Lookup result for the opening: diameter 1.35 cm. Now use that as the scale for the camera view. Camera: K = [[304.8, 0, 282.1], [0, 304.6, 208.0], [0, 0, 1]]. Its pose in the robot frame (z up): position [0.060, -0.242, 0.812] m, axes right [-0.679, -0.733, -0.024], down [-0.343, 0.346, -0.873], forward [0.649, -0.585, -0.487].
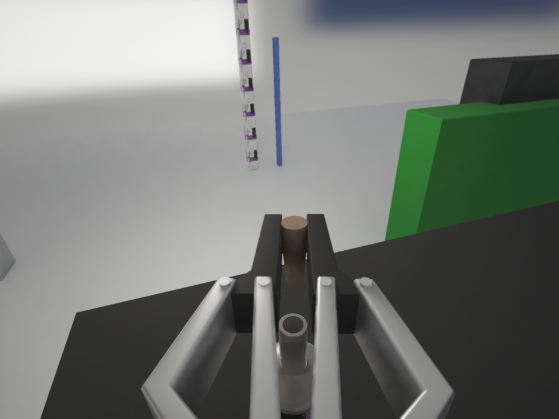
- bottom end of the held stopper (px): (294, 278)
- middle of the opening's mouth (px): (293, 324)
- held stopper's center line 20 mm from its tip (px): (294, 251)
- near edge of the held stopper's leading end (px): (294, 285)
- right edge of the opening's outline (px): (303, 324)
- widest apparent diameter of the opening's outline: 21 px
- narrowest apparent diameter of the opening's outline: 17 px
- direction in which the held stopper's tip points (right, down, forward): [0.02, 0.87, 0.49]
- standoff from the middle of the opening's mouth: 37 mm
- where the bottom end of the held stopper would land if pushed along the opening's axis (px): (294, 322)
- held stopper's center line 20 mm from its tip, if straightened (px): (294, 251)
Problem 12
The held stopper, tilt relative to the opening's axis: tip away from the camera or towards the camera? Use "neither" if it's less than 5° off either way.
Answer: neither
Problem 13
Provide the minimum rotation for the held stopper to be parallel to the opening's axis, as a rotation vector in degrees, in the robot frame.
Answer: [0, 0, 0]
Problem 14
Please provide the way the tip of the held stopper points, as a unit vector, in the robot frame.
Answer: [0.00, 0.00, -1.00]
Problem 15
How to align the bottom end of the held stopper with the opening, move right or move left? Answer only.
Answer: left
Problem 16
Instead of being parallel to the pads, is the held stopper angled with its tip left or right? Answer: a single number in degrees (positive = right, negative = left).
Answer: 0.0
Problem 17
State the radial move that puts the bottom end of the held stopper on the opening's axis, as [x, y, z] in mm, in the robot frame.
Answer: [-0.3, 2.0, 0.0]
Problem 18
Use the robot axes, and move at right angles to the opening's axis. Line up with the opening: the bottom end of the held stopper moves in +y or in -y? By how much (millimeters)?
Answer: 2 mm +y
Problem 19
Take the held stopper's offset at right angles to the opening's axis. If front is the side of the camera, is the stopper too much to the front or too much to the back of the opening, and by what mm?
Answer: Too much to the back, 2 mm.
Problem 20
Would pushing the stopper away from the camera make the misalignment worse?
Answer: Yes
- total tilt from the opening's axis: 0.0°
